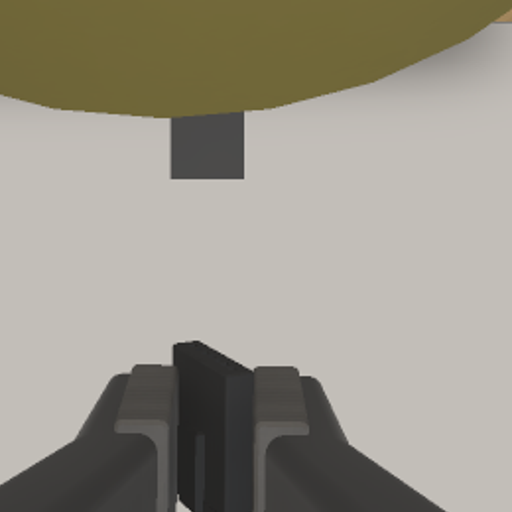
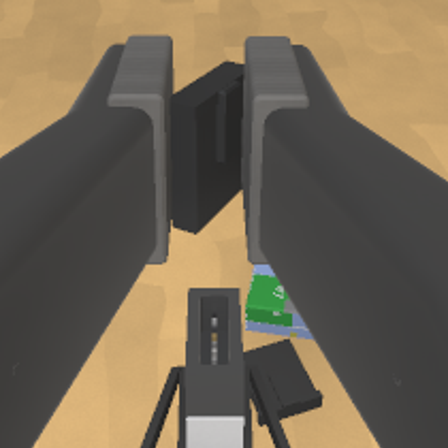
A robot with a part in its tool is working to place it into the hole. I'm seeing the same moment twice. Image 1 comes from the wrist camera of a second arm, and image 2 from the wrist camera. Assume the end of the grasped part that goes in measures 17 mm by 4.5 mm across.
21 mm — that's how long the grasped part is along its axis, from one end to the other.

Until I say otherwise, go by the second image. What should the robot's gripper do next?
Roll the part 29° counterclockwise, as seen from its back end. Move the part 1.7 mm away from the camera. Then push it straight in.
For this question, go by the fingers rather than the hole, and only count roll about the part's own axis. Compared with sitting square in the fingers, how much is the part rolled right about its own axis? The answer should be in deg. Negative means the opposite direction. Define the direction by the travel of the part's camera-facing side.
-29
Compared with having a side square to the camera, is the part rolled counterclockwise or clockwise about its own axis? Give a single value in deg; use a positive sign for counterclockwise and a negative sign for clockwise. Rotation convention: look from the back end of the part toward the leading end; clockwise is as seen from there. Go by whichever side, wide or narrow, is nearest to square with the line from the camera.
-29
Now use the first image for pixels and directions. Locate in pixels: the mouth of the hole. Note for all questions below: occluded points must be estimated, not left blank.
[209, 168]
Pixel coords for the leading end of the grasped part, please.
[211, 356]
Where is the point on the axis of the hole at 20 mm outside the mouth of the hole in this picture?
[209, 308]
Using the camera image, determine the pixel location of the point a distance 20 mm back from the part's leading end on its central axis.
[209, 496]
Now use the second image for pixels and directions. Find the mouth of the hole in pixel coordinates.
[214, 328]
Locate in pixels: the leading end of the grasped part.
[210, 206]
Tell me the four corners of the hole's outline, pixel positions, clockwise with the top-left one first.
[200, 296], [227, 295], [230, 364], [198, 364]
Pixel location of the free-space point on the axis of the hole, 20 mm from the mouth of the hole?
[213, 233]
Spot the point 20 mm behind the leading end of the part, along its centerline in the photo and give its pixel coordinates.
[211, 90]
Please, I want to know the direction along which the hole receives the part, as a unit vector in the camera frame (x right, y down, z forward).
[0.01, 0.90, 0.43]
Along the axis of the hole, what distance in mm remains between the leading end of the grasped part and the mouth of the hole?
26.4 mm
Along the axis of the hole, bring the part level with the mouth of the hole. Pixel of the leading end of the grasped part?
[212, 334]
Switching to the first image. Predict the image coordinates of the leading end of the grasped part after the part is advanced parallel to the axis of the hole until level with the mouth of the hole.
[211, 170]
